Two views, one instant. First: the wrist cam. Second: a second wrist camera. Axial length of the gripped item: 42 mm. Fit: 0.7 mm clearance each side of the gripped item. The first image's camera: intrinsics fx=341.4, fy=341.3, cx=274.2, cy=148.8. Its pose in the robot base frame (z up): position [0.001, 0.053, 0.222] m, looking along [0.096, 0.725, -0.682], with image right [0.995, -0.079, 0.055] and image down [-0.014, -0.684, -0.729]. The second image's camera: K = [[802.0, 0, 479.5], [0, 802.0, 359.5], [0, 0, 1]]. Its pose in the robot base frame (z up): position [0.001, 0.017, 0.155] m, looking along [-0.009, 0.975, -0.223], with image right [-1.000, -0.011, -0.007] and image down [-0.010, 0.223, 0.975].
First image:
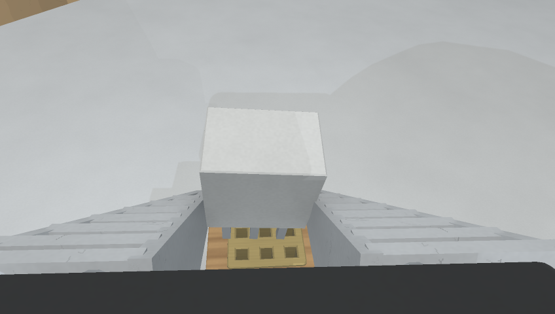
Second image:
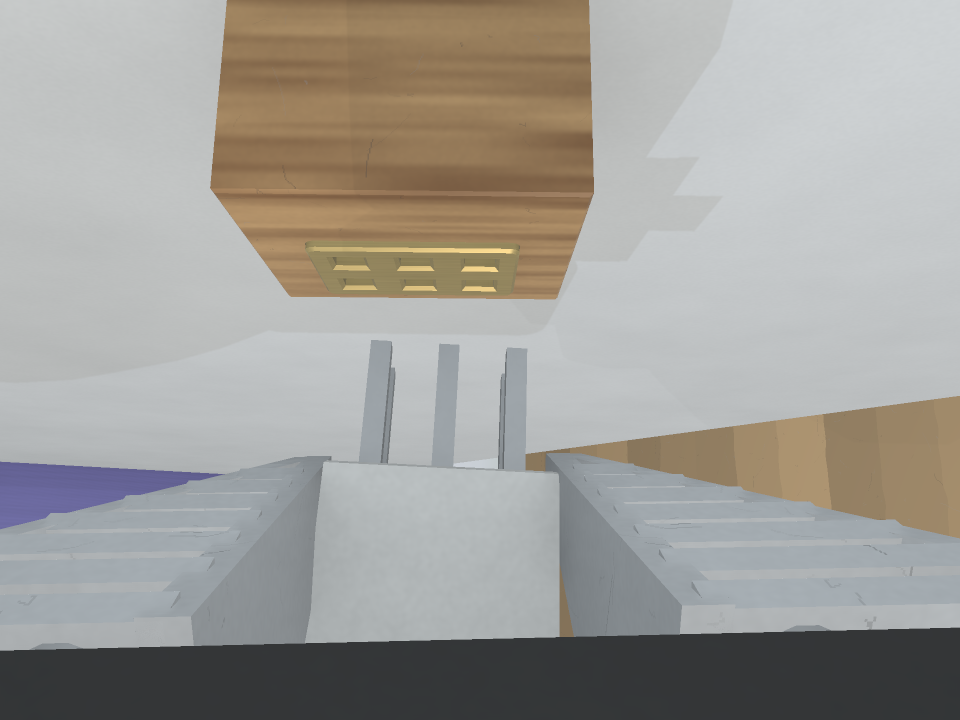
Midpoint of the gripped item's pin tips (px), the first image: [253, 222]
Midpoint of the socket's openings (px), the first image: [266, 241]
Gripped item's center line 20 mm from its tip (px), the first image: [257, 190]
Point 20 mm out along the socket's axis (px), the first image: [268, 204]
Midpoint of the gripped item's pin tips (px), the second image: [448, 361]
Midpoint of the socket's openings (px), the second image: [416, 275]
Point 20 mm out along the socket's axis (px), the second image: [412, 431]
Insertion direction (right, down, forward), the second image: [0.01, -0.97, 0.22]
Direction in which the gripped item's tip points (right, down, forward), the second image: [0.04, -0.91, 0.40]
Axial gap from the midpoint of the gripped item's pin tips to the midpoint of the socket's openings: 11.3 mm
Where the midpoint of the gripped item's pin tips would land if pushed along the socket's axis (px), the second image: [450, 275]
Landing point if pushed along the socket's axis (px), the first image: [253, 242]
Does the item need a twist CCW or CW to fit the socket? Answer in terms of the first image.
It needs a 2° twist CCW.
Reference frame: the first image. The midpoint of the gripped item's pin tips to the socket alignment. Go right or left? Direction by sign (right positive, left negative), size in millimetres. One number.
4.2
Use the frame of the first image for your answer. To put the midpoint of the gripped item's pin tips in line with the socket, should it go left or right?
Right
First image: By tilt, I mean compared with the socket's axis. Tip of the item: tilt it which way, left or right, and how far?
3° to the right
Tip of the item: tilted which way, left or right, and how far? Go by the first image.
3° to the left
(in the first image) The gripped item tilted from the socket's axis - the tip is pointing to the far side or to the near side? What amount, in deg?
11 deg to the far side
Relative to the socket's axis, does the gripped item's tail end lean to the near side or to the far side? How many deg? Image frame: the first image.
11 deg to the near side
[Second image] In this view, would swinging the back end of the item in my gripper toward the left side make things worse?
Yes
